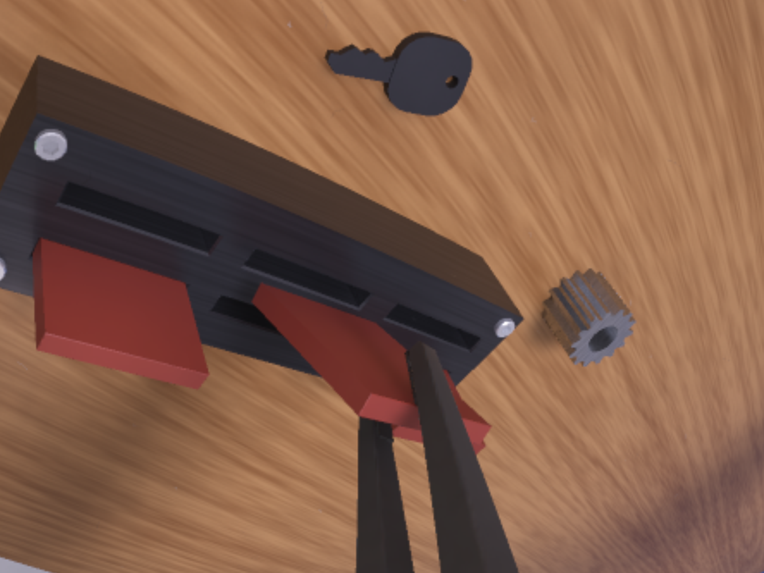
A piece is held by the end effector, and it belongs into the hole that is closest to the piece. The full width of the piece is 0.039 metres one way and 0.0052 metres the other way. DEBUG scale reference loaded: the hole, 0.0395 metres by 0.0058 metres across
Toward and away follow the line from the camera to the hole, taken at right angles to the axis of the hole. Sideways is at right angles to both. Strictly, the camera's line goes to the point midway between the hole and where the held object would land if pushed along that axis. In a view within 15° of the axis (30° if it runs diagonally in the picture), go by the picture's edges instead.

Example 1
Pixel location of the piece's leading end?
[316, 312]
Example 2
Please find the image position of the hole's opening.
[311, 281]
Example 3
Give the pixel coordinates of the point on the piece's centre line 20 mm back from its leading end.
[356, 349]
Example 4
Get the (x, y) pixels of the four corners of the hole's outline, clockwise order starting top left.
[256, 250], [371, 294], [359, 308], [244, 266]
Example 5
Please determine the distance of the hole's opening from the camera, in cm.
19.5 cm
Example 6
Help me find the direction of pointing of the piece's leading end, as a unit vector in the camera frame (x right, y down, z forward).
[-0.40, -0.51, 0.76]
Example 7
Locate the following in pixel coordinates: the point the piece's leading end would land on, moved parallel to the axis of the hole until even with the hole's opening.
[307, 289]
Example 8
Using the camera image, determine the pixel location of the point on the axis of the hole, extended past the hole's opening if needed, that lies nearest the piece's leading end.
[321, 303]
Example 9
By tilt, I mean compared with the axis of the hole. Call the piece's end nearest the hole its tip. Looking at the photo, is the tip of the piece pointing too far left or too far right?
It's pointing too far left.
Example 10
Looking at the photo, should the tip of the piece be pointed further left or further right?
It should be pointed further right.
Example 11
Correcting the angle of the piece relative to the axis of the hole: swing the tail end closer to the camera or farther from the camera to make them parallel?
farther
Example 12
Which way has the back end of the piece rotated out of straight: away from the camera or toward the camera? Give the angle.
Toward the camera, 9.7°
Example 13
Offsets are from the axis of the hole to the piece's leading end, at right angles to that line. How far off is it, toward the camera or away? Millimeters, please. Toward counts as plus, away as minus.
-2.3 mm
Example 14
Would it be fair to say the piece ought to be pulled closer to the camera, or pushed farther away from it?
pulled
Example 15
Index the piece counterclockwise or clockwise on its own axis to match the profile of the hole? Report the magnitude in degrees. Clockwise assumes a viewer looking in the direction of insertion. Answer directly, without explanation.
0.0°
